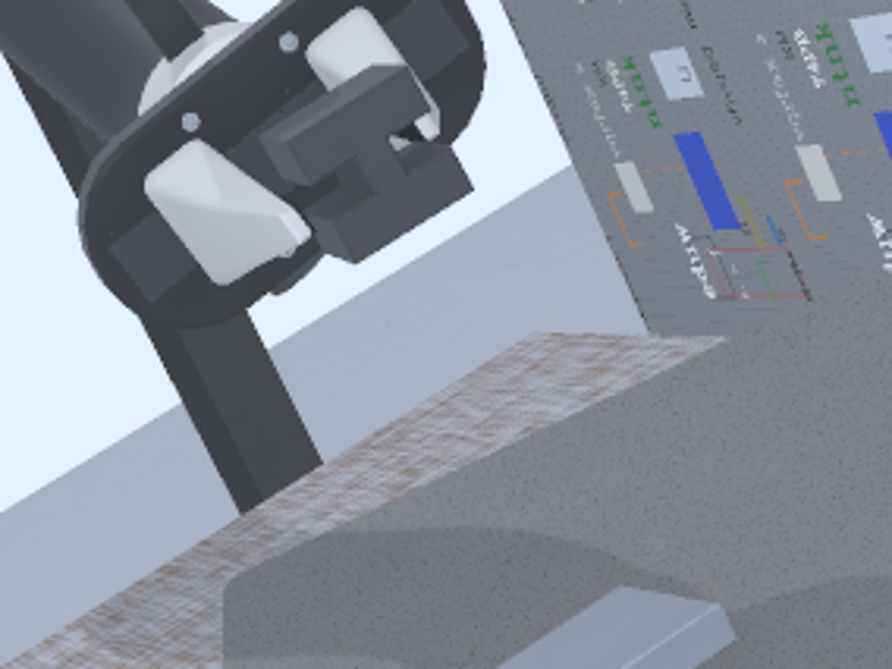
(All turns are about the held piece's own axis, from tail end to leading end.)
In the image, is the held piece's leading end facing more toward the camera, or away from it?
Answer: Toward
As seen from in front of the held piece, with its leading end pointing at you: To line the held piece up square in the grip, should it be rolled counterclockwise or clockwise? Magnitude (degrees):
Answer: Counterclockwise, 7°
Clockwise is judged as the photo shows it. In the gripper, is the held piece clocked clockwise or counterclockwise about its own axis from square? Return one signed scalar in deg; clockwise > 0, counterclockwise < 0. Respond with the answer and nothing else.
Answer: 7
